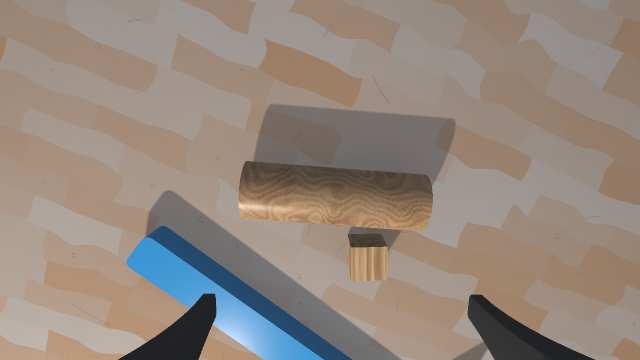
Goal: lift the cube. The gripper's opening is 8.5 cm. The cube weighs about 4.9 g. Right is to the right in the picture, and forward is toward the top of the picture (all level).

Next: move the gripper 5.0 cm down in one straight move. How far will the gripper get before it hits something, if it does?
All the way

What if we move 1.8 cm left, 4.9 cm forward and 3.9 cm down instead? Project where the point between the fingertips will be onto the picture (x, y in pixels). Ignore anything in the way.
[295, 145]

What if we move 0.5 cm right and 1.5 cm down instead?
[354, 282]
